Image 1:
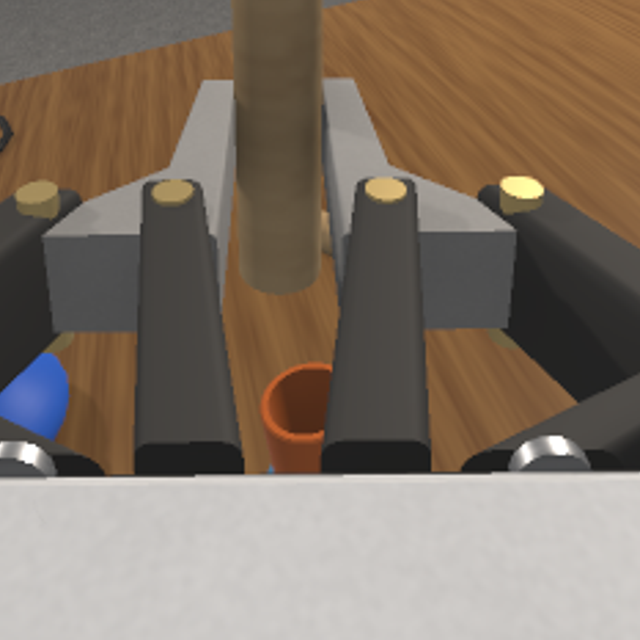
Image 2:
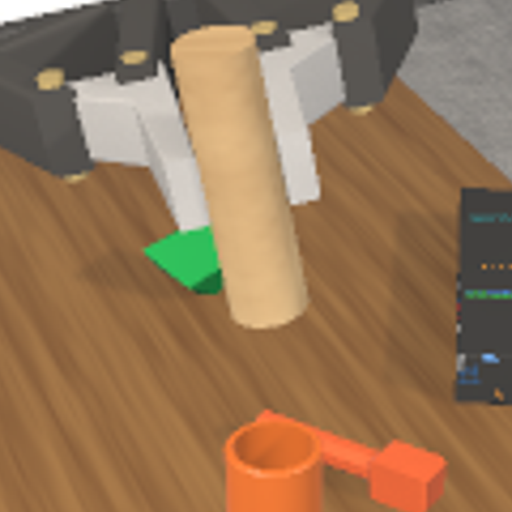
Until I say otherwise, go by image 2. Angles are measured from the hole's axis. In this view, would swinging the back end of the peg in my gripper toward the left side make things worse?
Yes
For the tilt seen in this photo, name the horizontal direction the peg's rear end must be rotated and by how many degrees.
Right, 10°
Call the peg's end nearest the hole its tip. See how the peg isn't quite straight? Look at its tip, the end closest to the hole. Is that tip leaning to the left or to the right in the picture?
Right
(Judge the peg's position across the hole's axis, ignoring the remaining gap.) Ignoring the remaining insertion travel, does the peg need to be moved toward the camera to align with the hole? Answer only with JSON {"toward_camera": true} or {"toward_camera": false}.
{"toward_camera": true}
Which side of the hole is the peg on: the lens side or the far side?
the far side
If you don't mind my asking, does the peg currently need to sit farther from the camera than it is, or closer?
closer
